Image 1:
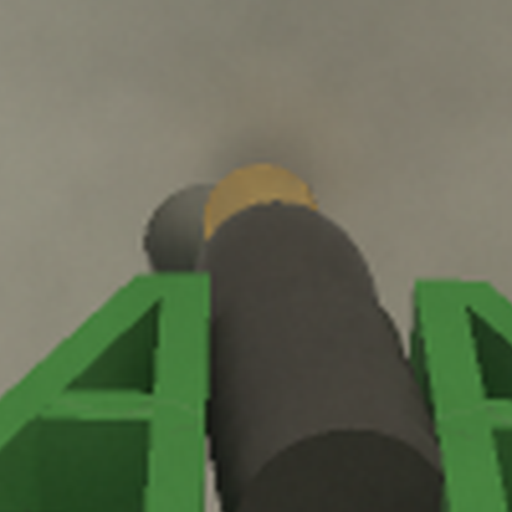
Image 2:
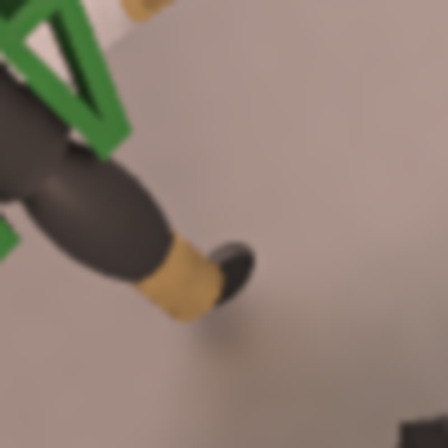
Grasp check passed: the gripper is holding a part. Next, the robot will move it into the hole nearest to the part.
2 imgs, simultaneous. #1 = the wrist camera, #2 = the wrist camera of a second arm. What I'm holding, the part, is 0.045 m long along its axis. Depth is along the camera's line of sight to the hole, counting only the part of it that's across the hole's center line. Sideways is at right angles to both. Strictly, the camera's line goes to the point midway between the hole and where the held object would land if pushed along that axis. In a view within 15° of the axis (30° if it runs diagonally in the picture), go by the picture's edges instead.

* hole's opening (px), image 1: (207, 245)
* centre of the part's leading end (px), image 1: (260, 217)
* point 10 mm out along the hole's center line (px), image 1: (205, 294)
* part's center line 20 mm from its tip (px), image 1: (291, 333)
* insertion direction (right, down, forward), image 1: [-0.02, -0.35, 0.94]
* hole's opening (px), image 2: (222, 274)
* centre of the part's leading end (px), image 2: (195, 293)
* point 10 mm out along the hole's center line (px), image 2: (167, 218)
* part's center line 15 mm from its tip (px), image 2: (99, 214)
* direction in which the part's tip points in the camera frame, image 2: [0.69, 0.60, 0.40]
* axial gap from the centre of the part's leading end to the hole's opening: 2.9 mm
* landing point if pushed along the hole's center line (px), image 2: (211, 308)
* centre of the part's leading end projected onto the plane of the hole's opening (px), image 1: (259, 204)

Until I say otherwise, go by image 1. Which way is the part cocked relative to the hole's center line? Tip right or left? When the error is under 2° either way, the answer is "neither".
left

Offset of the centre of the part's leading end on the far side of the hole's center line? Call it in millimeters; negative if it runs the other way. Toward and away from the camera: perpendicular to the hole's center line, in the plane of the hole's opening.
-2.8

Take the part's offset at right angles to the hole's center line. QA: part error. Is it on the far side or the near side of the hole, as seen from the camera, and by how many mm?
Near side, 2.8 mm

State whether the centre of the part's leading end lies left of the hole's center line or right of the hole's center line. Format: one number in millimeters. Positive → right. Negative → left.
3.3

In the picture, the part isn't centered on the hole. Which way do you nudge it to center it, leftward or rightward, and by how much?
Leftward, 3.3 mm

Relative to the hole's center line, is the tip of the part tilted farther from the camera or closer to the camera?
closer

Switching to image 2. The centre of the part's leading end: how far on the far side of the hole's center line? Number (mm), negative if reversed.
-2.7

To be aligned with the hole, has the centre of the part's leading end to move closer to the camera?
no
